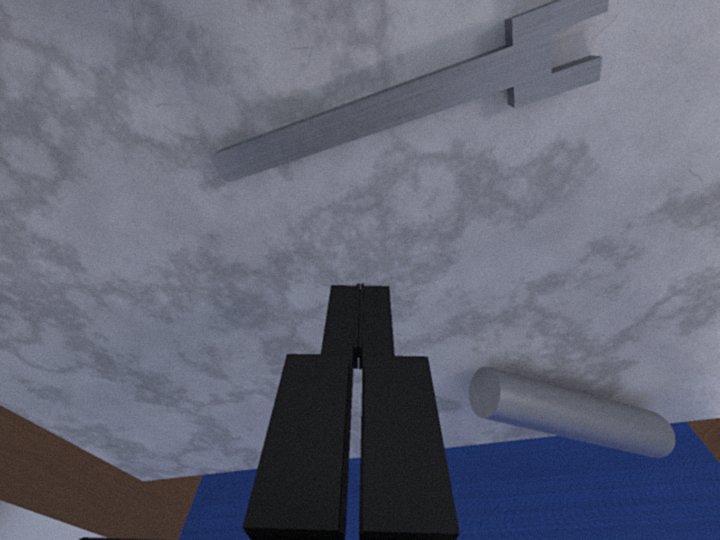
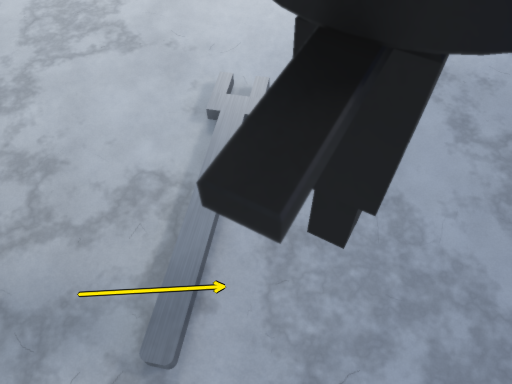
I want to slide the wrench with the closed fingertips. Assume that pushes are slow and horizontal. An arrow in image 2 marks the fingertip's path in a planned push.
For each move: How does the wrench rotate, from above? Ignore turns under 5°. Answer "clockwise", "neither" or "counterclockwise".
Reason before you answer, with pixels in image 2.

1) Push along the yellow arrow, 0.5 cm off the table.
Center of mass: (213, 179)
Path: (79, 294) to (223, 286)
Looking along the push, its line passes 6.4 cm right of the center of mass.
Pushing on the right turns it counterclockwise.
Answer: counterclockwise
